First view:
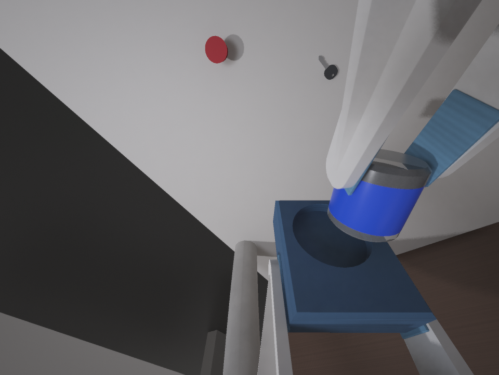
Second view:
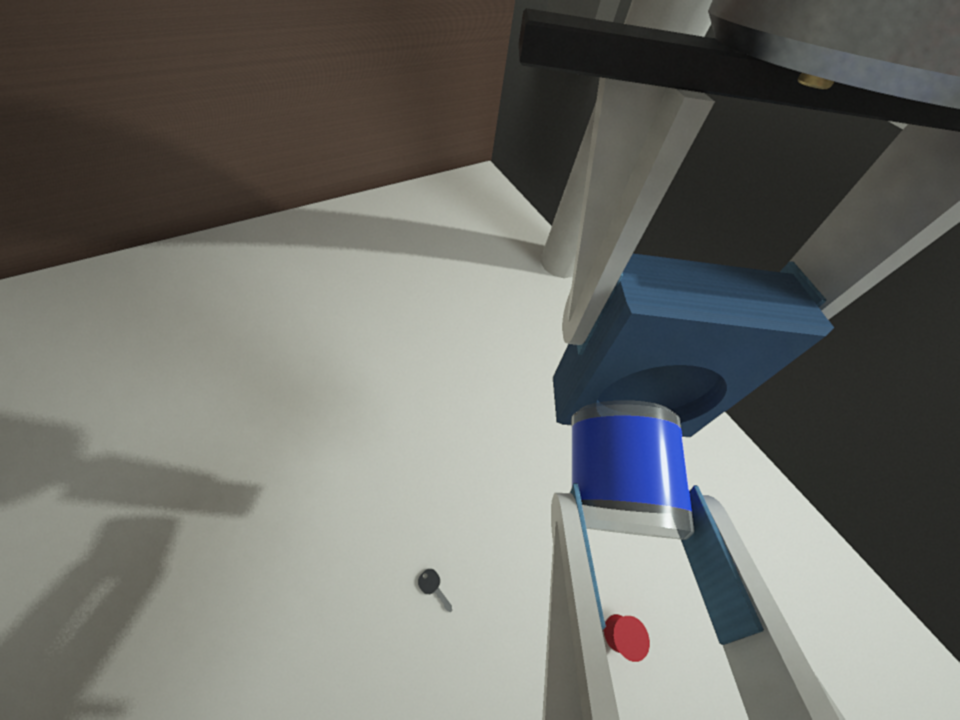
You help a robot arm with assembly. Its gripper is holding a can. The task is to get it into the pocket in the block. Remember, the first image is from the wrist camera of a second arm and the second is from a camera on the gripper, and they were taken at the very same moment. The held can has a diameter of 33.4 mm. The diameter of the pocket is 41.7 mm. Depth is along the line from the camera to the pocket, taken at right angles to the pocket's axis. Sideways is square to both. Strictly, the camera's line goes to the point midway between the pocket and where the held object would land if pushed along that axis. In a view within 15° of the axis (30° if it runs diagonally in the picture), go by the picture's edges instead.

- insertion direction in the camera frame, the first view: [0.01, 0.76, 0.65]

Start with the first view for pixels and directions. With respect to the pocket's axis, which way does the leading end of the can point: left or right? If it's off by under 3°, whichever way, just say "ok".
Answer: right

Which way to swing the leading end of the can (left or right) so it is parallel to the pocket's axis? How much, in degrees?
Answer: left, 6.7°
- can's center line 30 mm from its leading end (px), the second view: (628, 510)
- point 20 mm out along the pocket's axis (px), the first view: (341, 205)
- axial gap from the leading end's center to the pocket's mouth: 6.8 mm

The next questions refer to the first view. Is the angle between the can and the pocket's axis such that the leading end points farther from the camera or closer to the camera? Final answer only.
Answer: closer

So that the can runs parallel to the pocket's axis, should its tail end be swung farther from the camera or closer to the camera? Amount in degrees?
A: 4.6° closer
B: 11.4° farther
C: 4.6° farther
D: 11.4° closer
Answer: D
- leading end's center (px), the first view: (359, 222)
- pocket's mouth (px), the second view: (658, 400)
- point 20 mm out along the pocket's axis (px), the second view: (674, 455)
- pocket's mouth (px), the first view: (330, 230)

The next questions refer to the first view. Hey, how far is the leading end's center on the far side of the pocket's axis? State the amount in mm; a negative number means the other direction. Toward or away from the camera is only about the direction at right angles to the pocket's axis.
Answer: 9.3

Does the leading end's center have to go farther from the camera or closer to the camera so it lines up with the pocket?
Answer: closer
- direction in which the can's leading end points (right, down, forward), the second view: [0.11, -0.90, 0.42]
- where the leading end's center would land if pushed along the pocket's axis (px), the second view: (618, 397)
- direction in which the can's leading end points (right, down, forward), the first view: [-0.03, 0.88, 0.47]
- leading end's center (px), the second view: (622, 414)
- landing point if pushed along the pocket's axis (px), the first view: (354, 229)
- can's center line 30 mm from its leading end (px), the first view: (379, 169)
